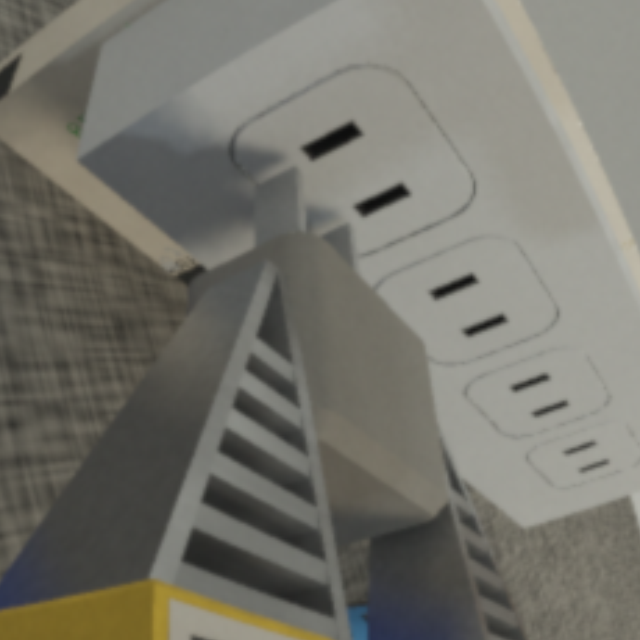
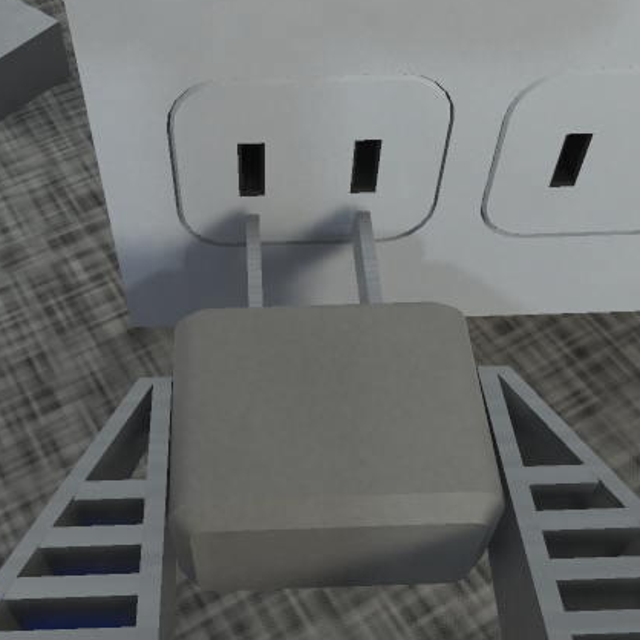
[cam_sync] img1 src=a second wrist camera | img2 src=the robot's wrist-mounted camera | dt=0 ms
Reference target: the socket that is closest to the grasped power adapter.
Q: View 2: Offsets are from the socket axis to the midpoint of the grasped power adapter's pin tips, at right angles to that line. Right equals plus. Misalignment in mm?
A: -0.8 mm
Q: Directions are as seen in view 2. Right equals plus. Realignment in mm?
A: 0.8 mm
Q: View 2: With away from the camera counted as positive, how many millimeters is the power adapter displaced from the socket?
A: 8.0 mm
